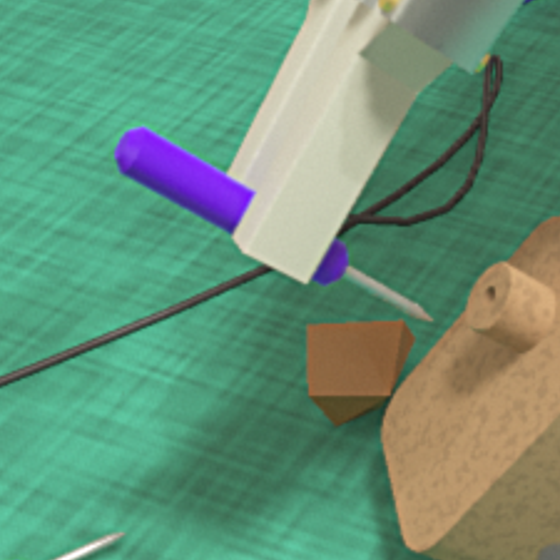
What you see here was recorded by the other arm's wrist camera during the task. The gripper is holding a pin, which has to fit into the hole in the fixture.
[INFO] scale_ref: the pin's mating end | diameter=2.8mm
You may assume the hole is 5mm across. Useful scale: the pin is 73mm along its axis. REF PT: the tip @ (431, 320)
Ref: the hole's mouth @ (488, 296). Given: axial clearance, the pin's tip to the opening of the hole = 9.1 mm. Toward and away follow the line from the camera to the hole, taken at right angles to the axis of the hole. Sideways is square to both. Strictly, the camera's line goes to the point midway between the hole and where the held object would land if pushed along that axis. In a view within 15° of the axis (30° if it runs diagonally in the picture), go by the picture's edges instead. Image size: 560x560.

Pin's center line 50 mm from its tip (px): (231, 206)
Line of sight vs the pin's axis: 63°
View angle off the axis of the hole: 60°
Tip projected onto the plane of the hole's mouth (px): (464, 337)
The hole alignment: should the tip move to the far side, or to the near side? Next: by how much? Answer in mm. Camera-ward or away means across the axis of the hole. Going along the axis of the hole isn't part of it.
Near side, 2 mm
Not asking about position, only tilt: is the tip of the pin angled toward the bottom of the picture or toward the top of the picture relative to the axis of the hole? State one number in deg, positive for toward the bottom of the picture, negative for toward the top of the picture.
+2
